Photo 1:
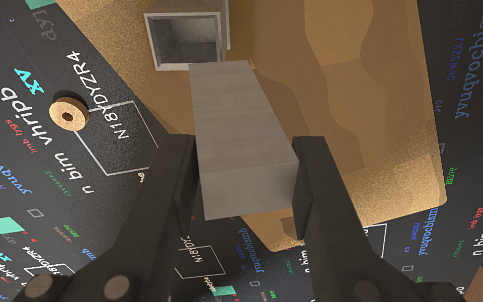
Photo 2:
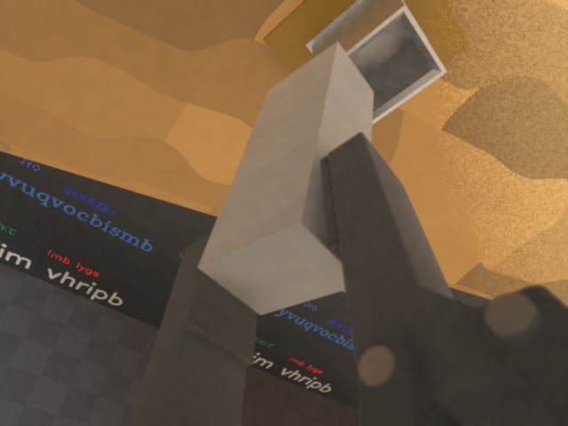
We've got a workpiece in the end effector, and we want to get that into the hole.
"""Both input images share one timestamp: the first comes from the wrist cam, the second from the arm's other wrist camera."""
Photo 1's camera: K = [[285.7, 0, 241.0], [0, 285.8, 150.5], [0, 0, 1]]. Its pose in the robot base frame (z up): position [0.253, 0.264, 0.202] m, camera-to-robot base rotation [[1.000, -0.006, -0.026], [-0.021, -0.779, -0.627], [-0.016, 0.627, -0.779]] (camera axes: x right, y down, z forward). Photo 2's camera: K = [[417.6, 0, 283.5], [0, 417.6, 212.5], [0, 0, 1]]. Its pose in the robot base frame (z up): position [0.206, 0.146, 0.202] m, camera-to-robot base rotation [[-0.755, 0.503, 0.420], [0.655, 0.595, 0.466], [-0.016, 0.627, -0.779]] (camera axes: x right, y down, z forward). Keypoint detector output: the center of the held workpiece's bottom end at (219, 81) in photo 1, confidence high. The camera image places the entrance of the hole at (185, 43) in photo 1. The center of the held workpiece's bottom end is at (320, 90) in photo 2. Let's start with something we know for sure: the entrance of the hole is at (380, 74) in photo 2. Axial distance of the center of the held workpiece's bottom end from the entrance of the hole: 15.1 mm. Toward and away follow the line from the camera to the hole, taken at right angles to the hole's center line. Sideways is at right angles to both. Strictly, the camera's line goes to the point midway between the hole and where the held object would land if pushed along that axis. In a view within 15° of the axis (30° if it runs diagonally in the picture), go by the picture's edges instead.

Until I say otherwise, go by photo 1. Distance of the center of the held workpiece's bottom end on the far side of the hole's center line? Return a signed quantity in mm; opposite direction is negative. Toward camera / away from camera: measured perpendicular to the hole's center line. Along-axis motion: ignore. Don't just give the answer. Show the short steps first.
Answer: Photo 1: tip at (219, 81), hole at (185, 43)
Photo 2: tip at (320, 90), hole at (380, 74)
Let g be the gap along the axis, d the offset away from photo 1's camera, and s the offset to the right in photo 1
s ≈ 22.8 mm
In photo 1 it looks 8.2 mm out along the axis: 0.36 g + 0.92 d - 0.17 s = 8.2
In photo 2 it looks -4.9 mm out along the axis: 0.4 g - 0.9 d - 0.19 s = -4.9
Solving: g = 15.0 mm, d = 7.3 mm
=> 7.3
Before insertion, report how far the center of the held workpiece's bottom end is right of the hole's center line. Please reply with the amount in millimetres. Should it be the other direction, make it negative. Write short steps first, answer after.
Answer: Tip at (219, 81), hole at (185, 43)
Gap along the axis ≈ 15.1 mm
Pushed straight in, it lands at (221, 70)
Its miss has a component of 41.6 px right
Scale that way ≈ 1.83 px/mm
Offset = 41.6 / 1.83 = 22.7 mm
=> 22.7
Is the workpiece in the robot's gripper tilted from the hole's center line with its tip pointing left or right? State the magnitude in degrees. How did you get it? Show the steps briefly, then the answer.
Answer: Tip at (219, 81)
50 mm back along its center line: (234, 136)
If it were straight, that would be at (209, 136)
The difference has a component of 23.2 px right
At about 2.47 px/mm, that's 23.2 / 2.47 = 9.4 mm
Its rear end leans asin(9.4 / 50) = 11° that way, so its tip points left
=> left, 11°
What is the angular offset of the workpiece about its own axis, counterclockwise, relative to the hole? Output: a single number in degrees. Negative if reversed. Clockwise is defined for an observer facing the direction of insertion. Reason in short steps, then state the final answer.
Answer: Across its tip, its midline runs from (190, 83) to (246, 79)
Matched to the hole, that would run from (190, 84) to (246, 78)
So it's rolled about 2° clockwise
=> -2
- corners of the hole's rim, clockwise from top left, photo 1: (151, 20), (213, 19), (217, 64), (160, 64)
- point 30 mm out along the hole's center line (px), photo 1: (175, 64)
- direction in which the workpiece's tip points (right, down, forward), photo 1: [-0.18, -0.63, 0.76]
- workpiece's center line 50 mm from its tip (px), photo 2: (298, 183)
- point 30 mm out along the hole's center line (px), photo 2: (395, 109)
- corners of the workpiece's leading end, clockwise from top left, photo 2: (268, 89), (337, 40), (373, 91), (305, 132)
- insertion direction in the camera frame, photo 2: [0.02, -0.63, 0.78]
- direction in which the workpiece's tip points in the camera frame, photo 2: [0.17, -0.71, 0.69]
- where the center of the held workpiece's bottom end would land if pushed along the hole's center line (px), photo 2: (318, 74)
